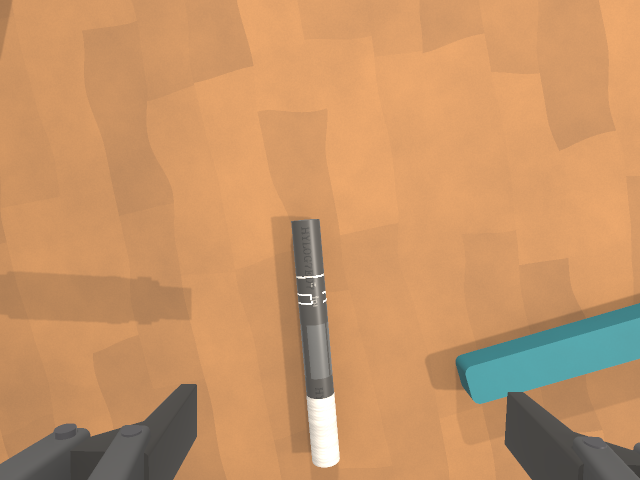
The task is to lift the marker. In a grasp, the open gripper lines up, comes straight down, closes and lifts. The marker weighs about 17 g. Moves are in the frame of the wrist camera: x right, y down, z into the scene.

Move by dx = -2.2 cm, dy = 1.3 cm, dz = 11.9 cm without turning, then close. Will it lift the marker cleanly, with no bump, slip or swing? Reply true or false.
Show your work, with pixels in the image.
Open fingertips: (218, 353) and (380, 357)
Their height above the table: 0.6 cm
Way in: clear.
The fingers overlap it by 1.0 cm from their tips.
Width at the pads: 1.5 cm
Once gripped, the pads press on it head-on.
Weight: about 17 g
Center of mass: (315, 342), 0.9 cm horizontally from the middle of where it's gripped
The pads can hold that.
Answer: true

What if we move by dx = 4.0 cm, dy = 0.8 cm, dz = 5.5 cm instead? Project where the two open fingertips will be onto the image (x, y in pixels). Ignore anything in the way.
(326, 378) and (544, 383)
